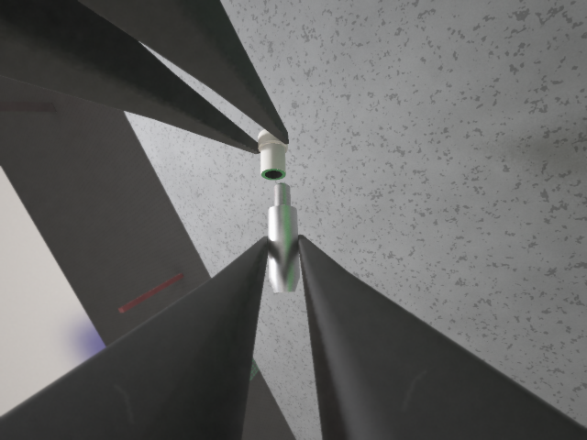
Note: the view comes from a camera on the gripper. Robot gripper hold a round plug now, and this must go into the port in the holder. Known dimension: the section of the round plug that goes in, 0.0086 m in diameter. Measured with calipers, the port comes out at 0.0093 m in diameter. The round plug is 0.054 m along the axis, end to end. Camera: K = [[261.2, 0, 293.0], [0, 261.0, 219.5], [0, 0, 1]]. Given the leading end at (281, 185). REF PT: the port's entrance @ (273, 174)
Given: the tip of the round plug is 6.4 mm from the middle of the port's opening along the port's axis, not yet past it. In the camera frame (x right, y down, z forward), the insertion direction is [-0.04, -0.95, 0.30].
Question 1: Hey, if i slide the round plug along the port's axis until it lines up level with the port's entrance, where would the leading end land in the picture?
(281, 174)

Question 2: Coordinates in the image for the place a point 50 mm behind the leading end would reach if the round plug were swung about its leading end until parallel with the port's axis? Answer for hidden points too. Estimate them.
(284, 282)

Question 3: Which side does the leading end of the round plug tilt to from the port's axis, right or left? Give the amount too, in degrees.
0°

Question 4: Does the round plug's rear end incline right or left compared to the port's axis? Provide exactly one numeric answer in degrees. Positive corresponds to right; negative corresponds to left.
0
